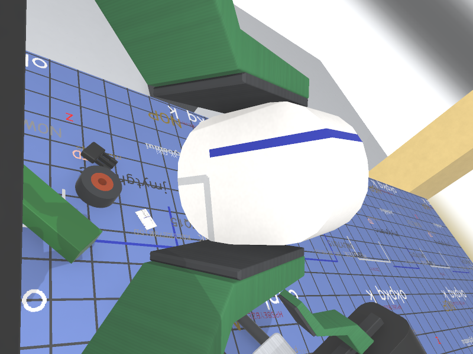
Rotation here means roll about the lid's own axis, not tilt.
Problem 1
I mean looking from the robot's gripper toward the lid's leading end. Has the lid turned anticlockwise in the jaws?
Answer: Yes
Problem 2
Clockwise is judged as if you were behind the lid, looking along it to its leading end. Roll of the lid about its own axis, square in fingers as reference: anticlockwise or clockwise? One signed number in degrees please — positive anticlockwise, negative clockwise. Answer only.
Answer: 7
